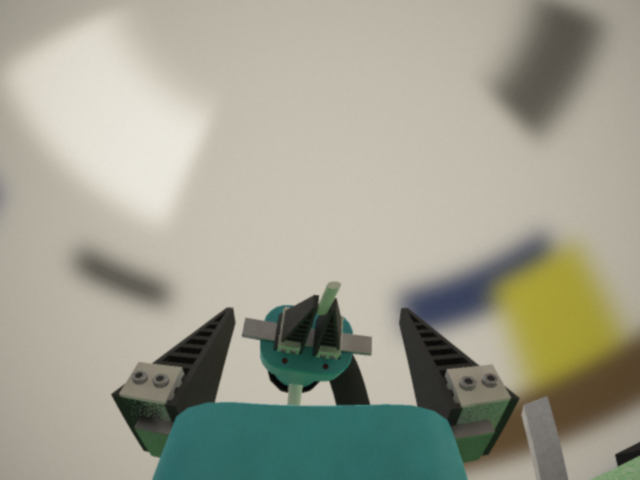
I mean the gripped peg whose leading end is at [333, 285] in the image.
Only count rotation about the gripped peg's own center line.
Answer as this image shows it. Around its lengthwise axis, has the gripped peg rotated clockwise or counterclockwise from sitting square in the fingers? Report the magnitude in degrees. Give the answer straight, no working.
15 degrees counterclockwise
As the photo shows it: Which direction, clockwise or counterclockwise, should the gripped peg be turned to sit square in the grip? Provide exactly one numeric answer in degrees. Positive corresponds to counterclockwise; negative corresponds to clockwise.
-15
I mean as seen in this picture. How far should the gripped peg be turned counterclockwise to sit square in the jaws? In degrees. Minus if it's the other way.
-15
